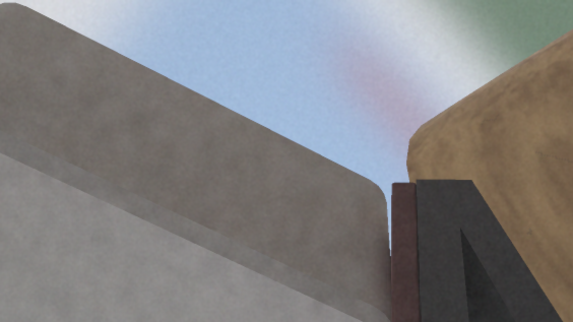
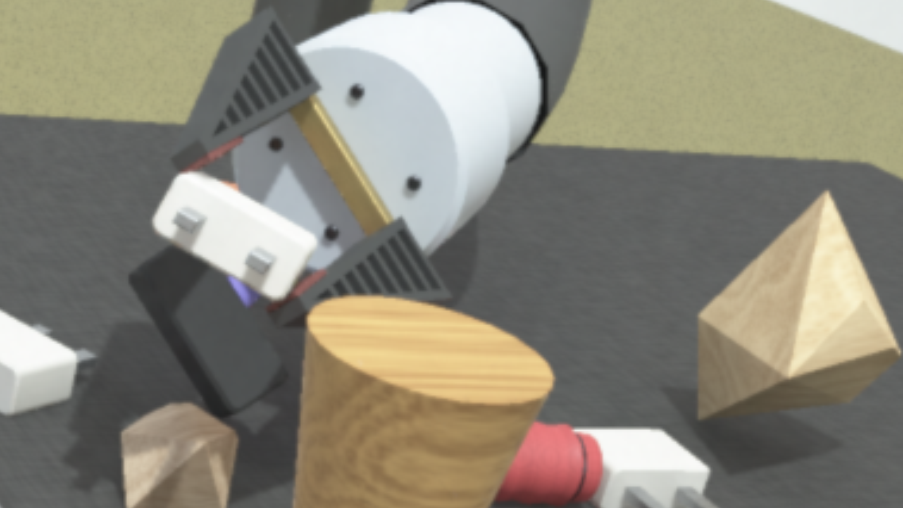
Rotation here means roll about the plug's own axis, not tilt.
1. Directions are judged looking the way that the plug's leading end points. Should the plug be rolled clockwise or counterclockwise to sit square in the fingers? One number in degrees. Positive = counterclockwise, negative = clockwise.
28
